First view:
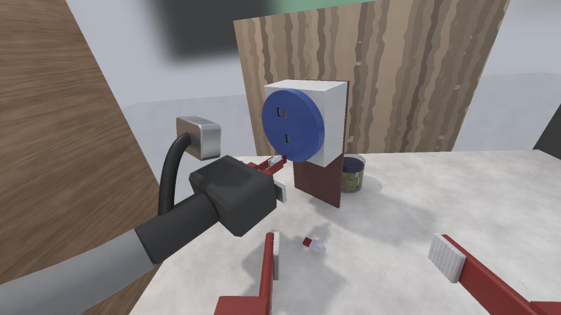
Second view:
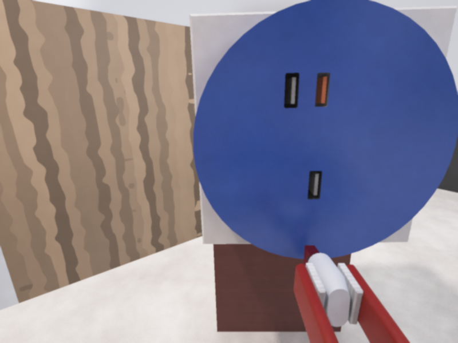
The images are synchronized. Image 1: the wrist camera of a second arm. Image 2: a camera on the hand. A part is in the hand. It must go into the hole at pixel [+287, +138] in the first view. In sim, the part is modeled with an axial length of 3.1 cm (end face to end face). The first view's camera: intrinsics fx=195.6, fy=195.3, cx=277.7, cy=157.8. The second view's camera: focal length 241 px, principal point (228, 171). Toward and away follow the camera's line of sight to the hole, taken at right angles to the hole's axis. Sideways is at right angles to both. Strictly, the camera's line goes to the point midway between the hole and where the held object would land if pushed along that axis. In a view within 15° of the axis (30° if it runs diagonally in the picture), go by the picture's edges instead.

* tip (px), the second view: (308, 257)
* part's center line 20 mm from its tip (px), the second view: (325, 286)

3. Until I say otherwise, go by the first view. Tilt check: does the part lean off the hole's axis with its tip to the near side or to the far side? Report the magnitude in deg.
4° to the far side

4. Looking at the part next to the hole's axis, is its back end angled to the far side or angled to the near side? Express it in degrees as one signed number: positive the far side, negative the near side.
-4
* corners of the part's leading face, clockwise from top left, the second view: (304, 244), (314, 245), (313, 270), (302, 270)
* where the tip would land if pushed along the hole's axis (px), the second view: (305, 251)
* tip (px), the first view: (285, 158)

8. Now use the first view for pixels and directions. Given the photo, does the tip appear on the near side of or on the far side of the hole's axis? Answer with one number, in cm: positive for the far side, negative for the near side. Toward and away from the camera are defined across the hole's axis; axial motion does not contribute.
2.07
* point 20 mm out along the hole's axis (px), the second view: (333, 204)
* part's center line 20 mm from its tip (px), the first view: (276, 163)
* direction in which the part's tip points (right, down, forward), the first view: [0.69, -0.33, 0.65]

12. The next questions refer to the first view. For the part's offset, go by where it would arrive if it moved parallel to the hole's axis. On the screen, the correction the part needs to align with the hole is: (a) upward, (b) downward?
(a) upward

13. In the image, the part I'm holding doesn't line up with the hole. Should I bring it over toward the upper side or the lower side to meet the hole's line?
upper
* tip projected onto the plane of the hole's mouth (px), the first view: (287, 157)
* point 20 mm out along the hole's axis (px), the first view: (277, 143)
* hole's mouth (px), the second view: (314, 185)

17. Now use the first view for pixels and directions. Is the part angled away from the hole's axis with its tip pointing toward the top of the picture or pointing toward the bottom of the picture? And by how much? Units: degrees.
5° down

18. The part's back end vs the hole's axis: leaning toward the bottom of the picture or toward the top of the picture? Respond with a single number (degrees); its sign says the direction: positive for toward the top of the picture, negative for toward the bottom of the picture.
5

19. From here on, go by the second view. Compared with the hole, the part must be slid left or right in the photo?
Right
